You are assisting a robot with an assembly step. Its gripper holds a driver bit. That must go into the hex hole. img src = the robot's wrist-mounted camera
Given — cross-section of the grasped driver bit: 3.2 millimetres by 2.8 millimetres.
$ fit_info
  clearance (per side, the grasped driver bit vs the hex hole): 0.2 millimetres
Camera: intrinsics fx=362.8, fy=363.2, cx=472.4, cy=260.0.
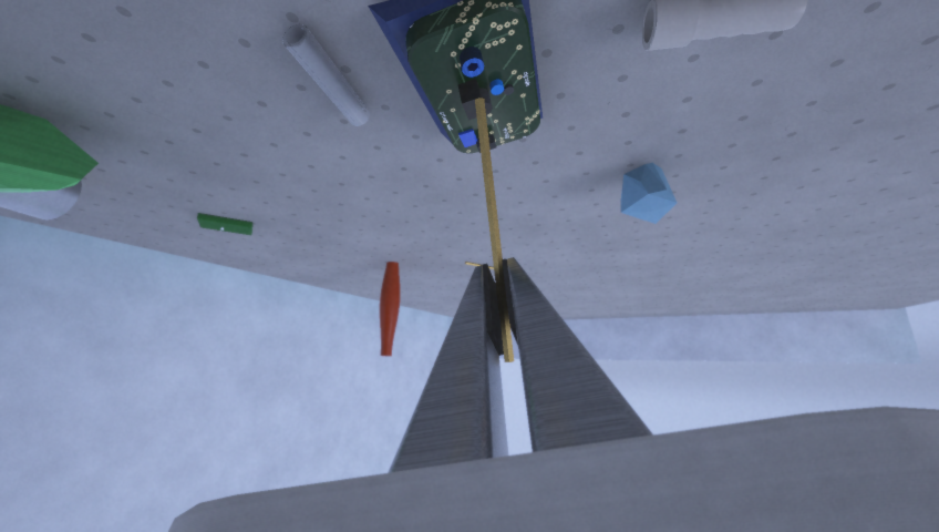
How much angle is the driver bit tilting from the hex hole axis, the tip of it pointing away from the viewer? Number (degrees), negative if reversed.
-13

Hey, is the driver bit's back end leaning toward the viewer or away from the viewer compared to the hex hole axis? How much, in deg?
Away, 13°

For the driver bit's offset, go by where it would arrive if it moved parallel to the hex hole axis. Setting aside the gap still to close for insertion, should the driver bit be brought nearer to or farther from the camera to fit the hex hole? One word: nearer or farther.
farther

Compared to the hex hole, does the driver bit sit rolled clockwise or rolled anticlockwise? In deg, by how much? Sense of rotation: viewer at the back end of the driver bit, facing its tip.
Unclear from this view: somewhere between 14° clockwise and 19° anticlockwise. I'd look again from closer, or from another side.

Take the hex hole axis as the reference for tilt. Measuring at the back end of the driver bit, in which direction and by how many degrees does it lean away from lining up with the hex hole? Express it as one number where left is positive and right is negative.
+6°

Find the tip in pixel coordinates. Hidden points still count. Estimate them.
(479, 99)

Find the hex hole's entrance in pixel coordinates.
(473, 67)

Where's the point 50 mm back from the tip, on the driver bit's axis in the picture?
(498, 265)

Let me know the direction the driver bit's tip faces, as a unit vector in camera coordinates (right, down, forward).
[-0.11, -0.99, 0.08]

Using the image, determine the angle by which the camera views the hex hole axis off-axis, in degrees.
45°

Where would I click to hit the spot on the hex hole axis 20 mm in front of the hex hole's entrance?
(484, 118)

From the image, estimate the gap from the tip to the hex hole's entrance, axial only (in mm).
16 mm

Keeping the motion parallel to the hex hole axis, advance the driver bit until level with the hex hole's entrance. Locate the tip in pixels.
(470, 59)
